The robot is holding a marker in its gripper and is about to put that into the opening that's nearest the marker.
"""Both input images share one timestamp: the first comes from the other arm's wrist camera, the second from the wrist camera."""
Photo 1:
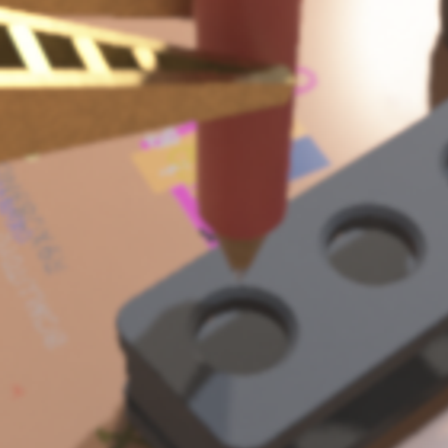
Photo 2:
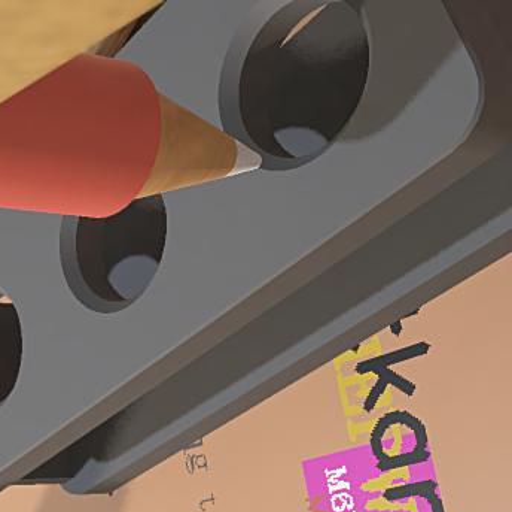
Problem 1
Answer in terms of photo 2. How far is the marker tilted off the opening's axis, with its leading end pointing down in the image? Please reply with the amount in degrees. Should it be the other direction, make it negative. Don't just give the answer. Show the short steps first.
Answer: Leading end at [256, 161]
30 mm back along its center line: [56, 132]
If it were straight, that would be at [57, 135]
The difference has a component of 3.1 px up in the image
At about 9.48 px/mm, that's 3.1 / 9.48 = 0.3 mm
Its rear end leans asin(0.3 / 30) = 1° that way, so its leading end points down in the image
So: 1

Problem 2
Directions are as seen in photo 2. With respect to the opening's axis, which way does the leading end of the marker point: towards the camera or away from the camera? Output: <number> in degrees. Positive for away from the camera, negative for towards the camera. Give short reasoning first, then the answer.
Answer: Leading end at [256, 161]
30 mm back along its center line: [56, 132]
If it were straight, that would be at [57, 135]
The difference has a component of 1.0 px away from the camera
At about 5.68 px/mm, that's 1.0 / 5.68 = 0.2 mm
Its rear end leans asin(0.2 / 30) = 0° that way
So: 0

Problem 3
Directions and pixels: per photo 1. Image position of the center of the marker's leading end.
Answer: [239, 278]

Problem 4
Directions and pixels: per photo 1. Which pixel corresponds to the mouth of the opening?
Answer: [242, 330]

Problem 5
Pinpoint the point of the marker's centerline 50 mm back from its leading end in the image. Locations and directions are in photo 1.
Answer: [245, 102]

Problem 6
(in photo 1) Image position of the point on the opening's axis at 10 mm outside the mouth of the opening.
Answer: [243, 300]

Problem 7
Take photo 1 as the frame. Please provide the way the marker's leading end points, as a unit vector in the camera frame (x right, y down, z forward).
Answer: [-0.01, 0.59, 0.81]

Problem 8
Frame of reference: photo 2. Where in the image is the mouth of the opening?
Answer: [289, 75]

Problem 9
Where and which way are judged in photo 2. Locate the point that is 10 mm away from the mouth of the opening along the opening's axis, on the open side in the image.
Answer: [228, 64]

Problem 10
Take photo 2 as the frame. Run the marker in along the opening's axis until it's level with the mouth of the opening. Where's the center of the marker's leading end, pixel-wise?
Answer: [276, 164]

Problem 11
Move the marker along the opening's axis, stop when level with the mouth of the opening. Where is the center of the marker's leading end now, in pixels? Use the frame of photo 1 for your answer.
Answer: [239, 288]

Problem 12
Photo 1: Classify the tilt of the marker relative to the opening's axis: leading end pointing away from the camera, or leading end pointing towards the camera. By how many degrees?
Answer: away, 1°

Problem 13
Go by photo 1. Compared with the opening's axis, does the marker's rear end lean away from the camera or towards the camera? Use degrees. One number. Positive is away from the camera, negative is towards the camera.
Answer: -1
